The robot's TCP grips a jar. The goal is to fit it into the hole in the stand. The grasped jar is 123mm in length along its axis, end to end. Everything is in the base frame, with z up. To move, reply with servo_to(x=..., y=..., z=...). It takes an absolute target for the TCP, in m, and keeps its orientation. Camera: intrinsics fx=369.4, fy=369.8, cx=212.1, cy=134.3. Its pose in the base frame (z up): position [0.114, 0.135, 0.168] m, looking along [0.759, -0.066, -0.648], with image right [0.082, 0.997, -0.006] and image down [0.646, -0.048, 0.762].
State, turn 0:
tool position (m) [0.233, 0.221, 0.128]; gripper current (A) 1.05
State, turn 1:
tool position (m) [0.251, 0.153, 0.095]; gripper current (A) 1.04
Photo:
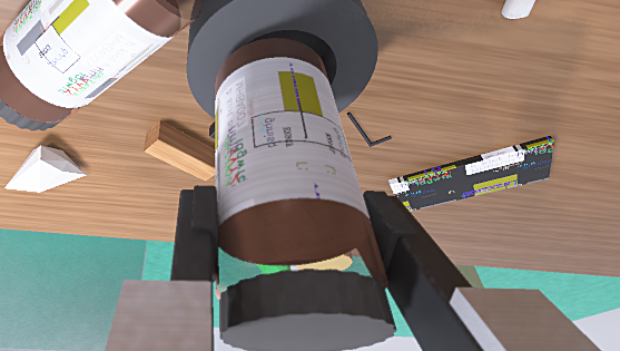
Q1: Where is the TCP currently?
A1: [0.251, 0.153, 0.095]
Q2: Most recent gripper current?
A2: 1.04 A
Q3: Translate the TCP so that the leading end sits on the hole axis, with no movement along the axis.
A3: servo_to(x=0.253, y=0.160, z=0.095)
